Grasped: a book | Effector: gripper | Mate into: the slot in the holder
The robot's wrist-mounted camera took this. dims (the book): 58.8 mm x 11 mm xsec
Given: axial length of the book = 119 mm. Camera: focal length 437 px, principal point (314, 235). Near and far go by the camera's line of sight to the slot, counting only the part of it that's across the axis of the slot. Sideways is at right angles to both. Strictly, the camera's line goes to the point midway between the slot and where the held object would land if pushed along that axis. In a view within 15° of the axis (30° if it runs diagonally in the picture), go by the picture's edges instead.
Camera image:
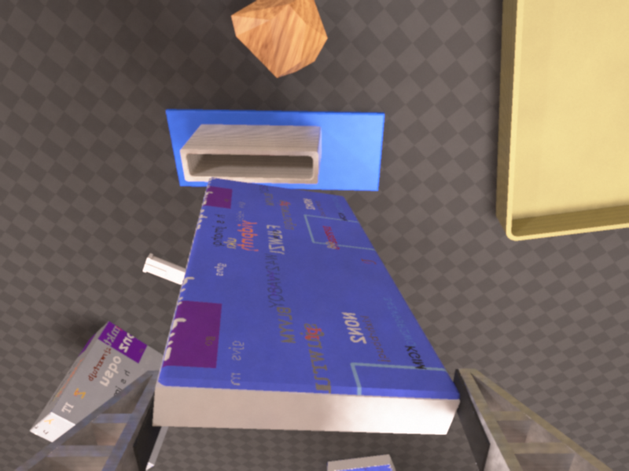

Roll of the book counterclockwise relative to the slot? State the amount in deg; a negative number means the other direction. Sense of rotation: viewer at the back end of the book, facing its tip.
-12

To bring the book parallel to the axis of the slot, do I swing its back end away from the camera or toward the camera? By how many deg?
away, 12°

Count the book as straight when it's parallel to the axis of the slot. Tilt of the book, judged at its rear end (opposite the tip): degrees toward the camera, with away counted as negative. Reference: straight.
12°

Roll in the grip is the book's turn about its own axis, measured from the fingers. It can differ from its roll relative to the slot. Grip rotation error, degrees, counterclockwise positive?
-11°

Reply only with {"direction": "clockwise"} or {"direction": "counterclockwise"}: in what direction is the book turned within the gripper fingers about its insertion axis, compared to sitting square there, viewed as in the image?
{"direction": "clockwise"}

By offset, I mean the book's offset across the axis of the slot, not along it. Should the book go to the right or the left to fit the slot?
It should go to the left.

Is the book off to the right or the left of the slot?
It's off to the right.

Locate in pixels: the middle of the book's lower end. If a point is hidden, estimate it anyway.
(277, 198)

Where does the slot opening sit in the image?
(249, 166)

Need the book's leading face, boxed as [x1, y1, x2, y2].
[208, 178, 343, 216]

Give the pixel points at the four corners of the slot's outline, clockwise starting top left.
(185, 153), (313, 156), (313, 179), (189, 176)

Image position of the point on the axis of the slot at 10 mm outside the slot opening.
(245, 176)

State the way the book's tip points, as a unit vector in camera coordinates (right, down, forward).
[-0.14, -0.42, 0.90]

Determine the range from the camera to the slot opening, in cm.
21.0 cm

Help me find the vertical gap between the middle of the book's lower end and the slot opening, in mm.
21 mm

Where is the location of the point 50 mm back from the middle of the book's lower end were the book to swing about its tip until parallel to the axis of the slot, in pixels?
(258, 268)

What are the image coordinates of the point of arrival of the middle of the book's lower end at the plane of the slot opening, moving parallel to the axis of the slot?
(283, 177)
